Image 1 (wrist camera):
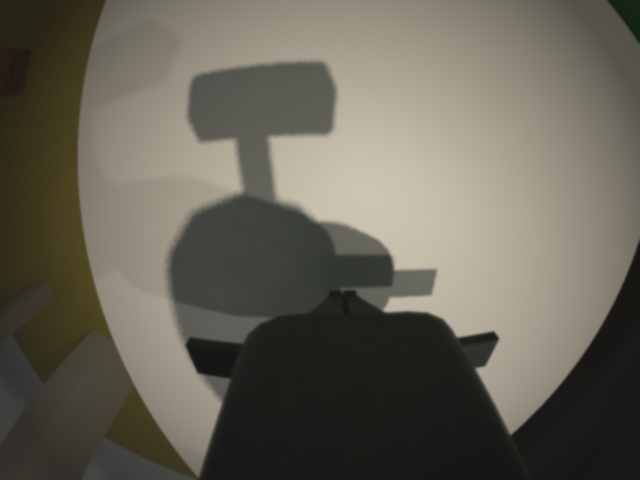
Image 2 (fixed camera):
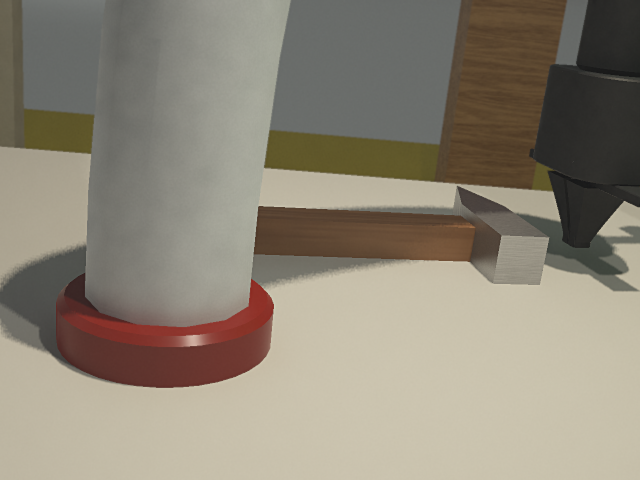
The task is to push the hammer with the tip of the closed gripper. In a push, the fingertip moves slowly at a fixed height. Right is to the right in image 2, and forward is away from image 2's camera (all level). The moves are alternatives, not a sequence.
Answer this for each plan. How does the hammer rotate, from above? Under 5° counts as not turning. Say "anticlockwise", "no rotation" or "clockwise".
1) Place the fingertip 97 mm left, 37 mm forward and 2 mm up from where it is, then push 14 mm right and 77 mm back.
anticlockwise
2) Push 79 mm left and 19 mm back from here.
no rotation
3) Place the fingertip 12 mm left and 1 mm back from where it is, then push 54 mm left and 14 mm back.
no rotation
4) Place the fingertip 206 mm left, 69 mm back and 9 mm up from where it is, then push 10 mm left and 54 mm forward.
clockwise
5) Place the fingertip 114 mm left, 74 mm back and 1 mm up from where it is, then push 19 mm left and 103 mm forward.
clockwise
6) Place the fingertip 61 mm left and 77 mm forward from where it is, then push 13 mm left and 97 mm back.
anticlockwise
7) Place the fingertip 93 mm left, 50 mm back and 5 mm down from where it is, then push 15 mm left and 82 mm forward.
clockwise
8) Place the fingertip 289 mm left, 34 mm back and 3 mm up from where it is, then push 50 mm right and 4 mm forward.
no rotation
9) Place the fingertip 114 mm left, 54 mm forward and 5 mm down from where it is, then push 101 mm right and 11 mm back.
clockwise
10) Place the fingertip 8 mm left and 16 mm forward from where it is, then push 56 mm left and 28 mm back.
no rotation
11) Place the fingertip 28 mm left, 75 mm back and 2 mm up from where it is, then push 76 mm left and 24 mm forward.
clockwise
